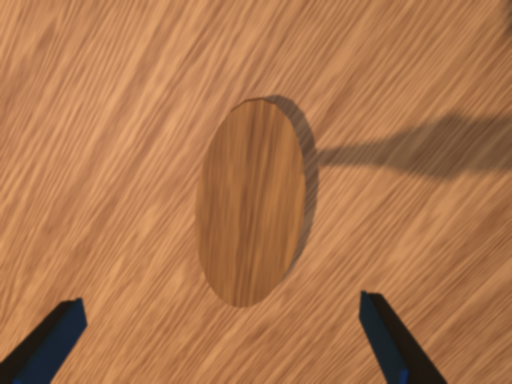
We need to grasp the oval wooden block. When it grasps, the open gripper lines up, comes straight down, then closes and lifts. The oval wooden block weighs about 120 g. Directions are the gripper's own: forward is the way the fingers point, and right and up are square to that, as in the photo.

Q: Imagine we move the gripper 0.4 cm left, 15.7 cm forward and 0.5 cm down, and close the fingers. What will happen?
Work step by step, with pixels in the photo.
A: Open fingertips: (177, 177) and (289, 175)
Their height above the table: 0.8 cm
Way in: a finger hits the oval wooden block at (293, 186).
Answer: A finger hits the oval wooden block on the way in.
